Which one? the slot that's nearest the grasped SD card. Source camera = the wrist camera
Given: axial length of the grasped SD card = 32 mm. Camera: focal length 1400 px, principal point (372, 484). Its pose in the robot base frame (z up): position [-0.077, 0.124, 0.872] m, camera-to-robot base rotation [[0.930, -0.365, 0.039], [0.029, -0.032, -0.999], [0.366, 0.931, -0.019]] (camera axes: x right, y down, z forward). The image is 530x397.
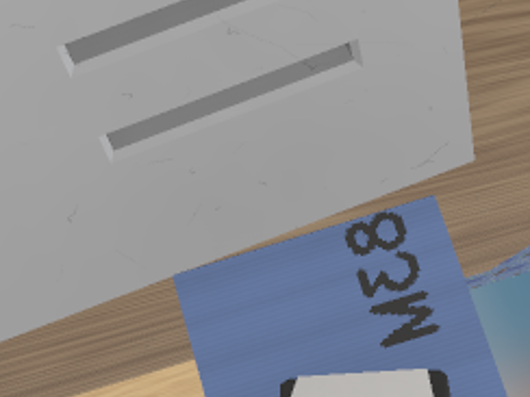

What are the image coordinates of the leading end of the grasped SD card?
(304, 239)

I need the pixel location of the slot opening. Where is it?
(233, 101)

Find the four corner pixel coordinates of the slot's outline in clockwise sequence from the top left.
(107, 139), (351, 46), (355, 65), (115, 156)

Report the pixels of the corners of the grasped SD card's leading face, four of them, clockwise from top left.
(171, 273), (433, 193), (435, 206), (177, 285)

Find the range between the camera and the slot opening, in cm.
13.7 cm

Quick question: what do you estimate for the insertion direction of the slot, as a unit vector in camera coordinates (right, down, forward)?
[-0.34, -0.83, 0.45]

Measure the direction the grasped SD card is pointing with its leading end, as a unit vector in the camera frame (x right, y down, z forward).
[-0.28, -0.89, 0.37]

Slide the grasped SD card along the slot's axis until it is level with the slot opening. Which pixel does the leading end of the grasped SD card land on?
(243, 97)

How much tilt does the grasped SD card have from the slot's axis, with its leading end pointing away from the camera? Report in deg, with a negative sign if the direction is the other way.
-5

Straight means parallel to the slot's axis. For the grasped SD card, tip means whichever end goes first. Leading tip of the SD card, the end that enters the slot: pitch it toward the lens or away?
Away

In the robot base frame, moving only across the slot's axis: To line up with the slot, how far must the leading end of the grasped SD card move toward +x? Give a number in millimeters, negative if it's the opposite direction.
-1.1

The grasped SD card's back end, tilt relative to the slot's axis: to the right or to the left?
left

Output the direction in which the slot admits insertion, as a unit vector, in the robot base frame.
[0.00, -0.43, -0.90]

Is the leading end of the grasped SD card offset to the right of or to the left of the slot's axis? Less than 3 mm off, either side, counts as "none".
none

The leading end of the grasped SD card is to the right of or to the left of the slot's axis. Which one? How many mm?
1.1 mm right

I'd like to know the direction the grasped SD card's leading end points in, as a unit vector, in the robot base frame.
[0.08, -0.35, -0.93]

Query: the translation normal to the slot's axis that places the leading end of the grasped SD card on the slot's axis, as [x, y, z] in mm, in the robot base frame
[-1.1, 0.0, 0.0]
